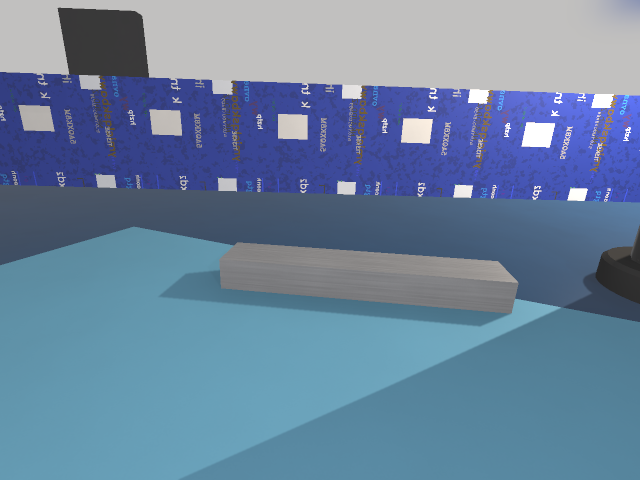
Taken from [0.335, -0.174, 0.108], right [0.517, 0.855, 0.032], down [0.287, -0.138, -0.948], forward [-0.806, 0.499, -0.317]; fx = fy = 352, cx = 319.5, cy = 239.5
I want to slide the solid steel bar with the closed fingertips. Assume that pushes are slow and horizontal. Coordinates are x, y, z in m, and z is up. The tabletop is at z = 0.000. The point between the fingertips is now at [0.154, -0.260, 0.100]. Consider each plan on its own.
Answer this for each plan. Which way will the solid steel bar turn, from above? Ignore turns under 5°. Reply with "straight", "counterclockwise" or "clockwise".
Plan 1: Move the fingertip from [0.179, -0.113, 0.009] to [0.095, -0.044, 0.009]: clockwise
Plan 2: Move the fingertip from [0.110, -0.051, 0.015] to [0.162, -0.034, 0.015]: counterclockwise
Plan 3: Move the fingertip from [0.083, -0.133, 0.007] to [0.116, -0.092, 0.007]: straight
